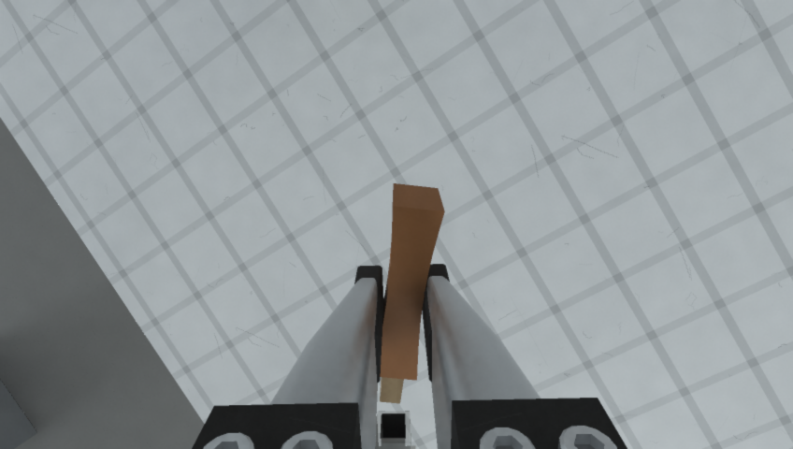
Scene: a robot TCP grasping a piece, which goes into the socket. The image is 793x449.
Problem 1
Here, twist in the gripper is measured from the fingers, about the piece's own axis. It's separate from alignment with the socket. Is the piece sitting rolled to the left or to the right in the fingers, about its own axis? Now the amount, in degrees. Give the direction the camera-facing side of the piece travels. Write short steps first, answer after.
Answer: Across its leading end, its midline runs from [380, 391] to [400, 393]
Square in the fingers, that would run from [380, 391] to [400, 393]
So it's rolled about 0°
Final answer: 0°
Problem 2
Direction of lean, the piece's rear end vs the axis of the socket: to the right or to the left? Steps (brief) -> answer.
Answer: Leading end at [390, 392]
50 mm back along its center line: [413, 225]
If it were straight, that would be at [383, 219]
The difference has a component of 28.9 px to the right
At about 4.23 px/mm, that's 28.9 / 4.23 = 6.8 mm
Its rear end leans asin(6.8 / 50) = 8° that way, so its leading end points to the left
Final answer: right
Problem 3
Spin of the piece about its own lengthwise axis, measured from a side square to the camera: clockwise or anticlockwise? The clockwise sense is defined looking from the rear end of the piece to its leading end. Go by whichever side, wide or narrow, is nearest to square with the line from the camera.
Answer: anticlockwise
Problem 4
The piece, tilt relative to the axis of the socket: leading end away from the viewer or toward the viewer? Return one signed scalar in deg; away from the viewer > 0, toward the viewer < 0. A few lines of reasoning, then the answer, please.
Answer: If it were straight, the piece would be seen about 51° from end-on
It's seen about 47° from end-on
Its rear end leans 51 - 47 = 4° toward the viewer, so its leading end points away from the viewer
Final answer: 4
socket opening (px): [393, 425]
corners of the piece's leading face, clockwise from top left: [380, 381], [400, 383], [400, 404], [379, 402]
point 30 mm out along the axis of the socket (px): [389, 333]
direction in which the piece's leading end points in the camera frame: [-0.11, 0.92, 0.37]
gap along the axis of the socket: 11.3 mm
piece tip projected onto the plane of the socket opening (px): [391, 425]
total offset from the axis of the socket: 0.5 mm
